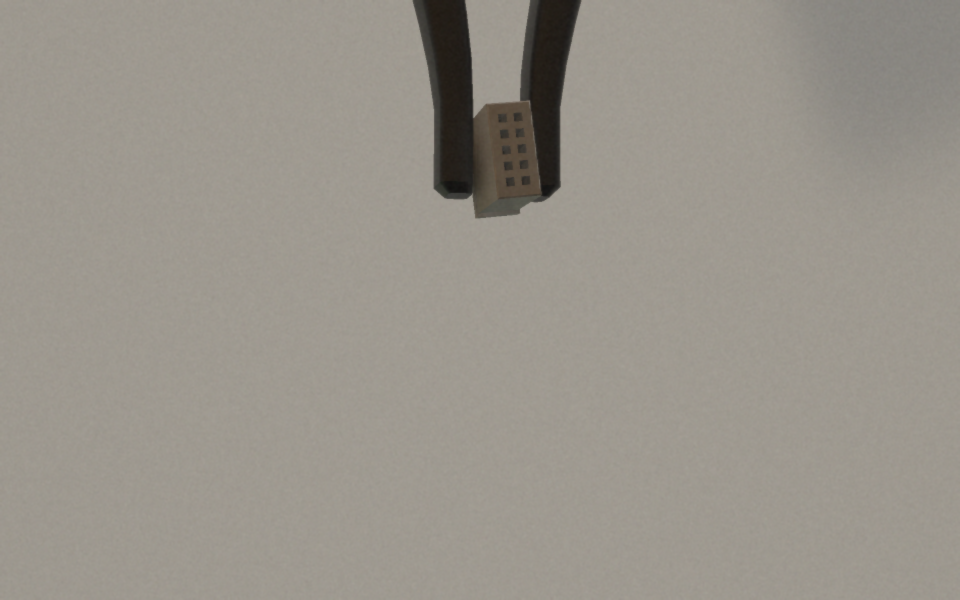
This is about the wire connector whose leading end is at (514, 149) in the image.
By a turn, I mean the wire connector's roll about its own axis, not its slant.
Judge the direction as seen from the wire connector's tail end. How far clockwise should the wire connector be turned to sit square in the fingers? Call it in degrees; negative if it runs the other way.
-7
